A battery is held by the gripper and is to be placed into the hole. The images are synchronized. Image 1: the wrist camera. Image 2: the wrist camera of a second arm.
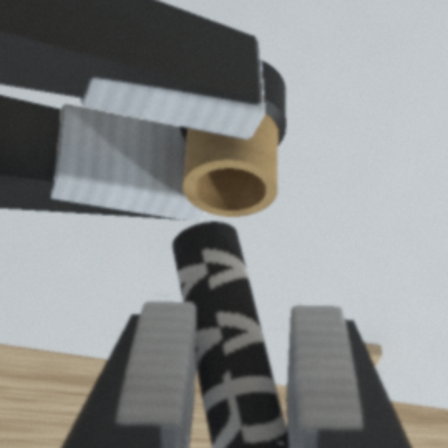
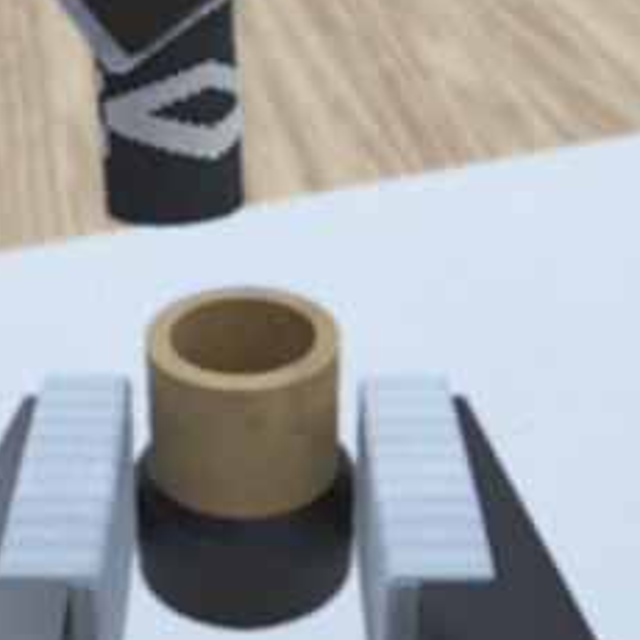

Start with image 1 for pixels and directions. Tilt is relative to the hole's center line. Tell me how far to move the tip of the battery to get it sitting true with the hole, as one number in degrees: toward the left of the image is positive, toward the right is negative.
-14°

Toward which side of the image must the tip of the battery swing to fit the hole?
Right

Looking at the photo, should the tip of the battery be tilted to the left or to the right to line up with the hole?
To the right.

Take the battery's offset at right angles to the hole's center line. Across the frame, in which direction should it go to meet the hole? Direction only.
right

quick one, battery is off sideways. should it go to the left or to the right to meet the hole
to the right

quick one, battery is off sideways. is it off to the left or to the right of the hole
to the left

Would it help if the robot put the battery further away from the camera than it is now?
Yes

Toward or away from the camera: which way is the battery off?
Toward the camera

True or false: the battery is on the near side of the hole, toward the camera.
True
